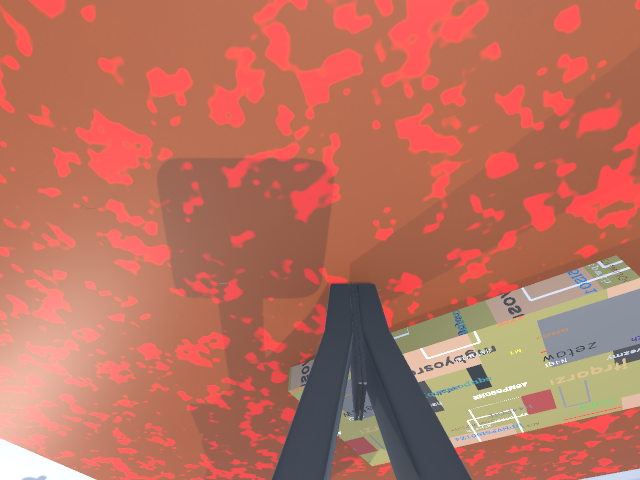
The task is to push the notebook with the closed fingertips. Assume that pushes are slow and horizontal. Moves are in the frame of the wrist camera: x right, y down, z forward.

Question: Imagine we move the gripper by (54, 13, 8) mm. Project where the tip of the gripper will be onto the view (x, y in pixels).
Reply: (492, 332)

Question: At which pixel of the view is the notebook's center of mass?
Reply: (465, 385)

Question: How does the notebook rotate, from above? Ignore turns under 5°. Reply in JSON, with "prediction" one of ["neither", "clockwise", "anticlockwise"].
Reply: {"prediction": "clockwise"}
